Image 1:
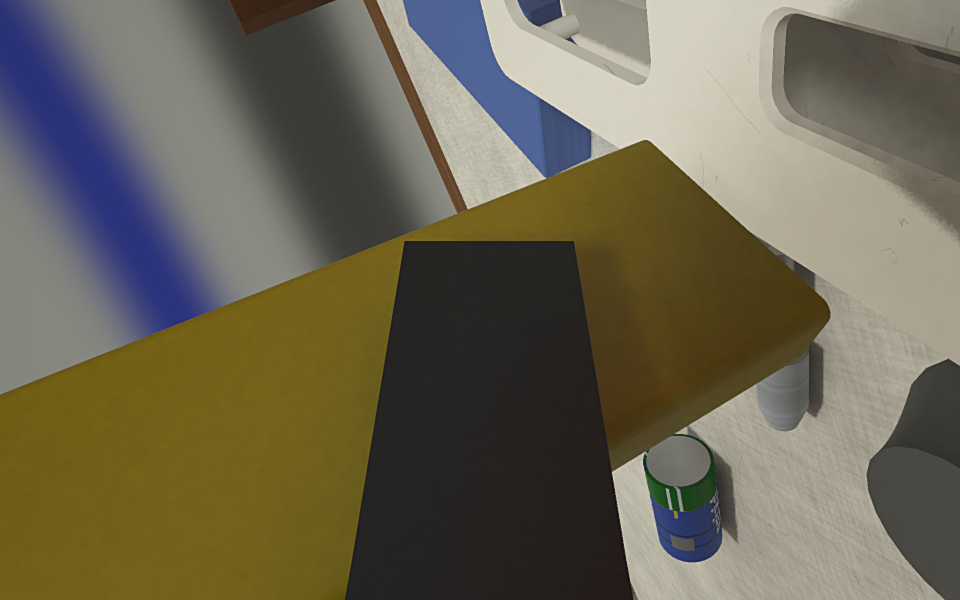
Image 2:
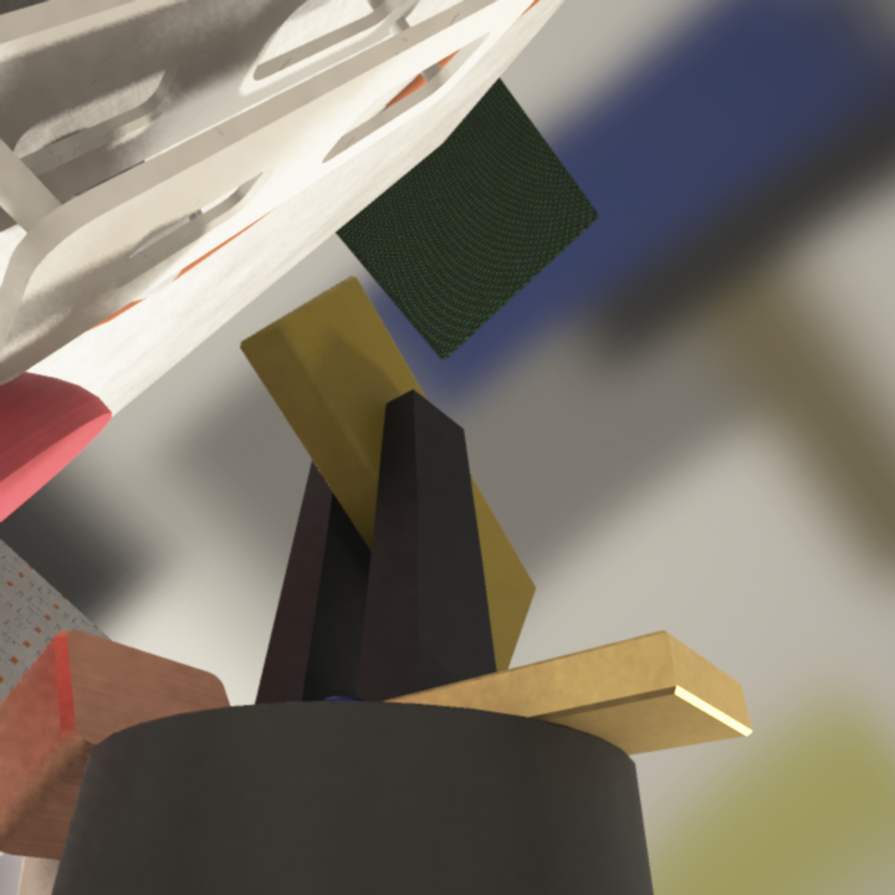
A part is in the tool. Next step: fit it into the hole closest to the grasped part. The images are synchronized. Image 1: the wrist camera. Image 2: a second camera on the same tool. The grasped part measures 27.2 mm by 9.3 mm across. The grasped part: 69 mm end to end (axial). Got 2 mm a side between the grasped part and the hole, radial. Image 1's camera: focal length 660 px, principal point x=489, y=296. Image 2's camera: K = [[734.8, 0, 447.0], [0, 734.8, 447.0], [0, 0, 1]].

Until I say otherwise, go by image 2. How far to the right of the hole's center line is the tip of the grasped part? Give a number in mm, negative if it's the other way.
4.0

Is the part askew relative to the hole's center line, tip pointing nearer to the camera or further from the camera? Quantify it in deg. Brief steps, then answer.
If it were straight, the part would be seen about 88° from end-on
It's seen about 91° from end-on
Its rear end leans 91 - 88 = 3° further from the camera, so its tip points nearer to the camera
Answer: 3 deg nearer

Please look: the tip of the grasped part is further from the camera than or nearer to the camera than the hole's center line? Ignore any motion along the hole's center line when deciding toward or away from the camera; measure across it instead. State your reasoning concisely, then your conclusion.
Image 2: tip at x=300, y=306, hole at x=196, y=226
Image 1: tip at x=718, y=242, hole at x=875, y=106
Let g be the gap along the axis, d the offset away from image 2's camera, and s the offset to the right in image 2
s ≈ 4.0 mm
In image 2 it looks 18.6 mm out along the axis: 0.98 g + 0.19 d = 18.6
In image 1 it looks 5.3 mm across the axis (down is positive): -1.0 d - 0.07 s = 5.3
Solving: g = 20.1 mm, d = -5.6 mm
Answer: nearer

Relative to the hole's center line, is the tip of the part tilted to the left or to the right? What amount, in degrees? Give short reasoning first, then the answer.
Tip at x=300, y=306
50 mm back along its center line: x=451, y=554
If it were straight, that would be at x=494, y=528
The difference has a component of 49.5 px to the left
At about 5.66 px/mm, that's 49.5 / 5.66 = 8.7 mm
Its rear end leans asin(8.7 / 50) = 10° that way, so its tip points to the right
Answer: 10 deg right

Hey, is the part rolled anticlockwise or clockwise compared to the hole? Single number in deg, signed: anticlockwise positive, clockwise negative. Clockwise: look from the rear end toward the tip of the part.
-18

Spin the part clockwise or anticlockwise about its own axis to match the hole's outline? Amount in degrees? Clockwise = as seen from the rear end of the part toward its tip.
18 deg anticlockwise

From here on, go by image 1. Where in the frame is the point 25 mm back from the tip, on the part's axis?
x=517, y=341

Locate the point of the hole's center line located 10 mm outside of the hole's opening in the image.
x=798, y=145

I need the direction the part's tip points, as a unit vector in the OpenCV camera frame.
[0.85, -0.39, 0.35]

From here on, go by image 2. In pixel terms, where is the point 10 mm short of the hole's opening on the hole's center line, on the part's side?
x=240, y=275

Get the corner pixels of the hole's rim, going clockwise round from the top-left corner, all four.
x=135, y=250, x=275, y=165, x=244, y=208, x=110, y=292

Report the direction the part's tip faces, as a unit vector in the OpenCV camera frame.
[-0.48, -0.83, -0.27]

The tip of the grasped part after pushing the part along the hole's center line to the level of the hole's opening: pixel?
x=211, y=204

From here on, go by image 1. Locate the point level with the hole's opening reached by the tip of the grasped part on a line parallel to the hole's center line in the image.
x=867, y=164

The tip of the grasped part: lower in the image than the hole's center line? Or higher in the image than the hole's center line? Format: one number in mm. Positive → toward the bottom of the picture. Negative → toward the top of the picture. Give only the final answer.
5.1

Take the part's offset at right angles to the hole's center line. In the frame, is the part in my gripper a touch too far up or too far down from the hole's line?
down

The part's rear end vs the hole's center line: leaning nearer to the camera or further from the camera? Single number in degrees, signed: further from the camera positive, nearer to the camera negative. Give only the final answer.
-10

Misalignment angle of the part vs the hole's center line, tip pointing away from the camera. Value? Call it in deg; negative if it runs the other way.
10
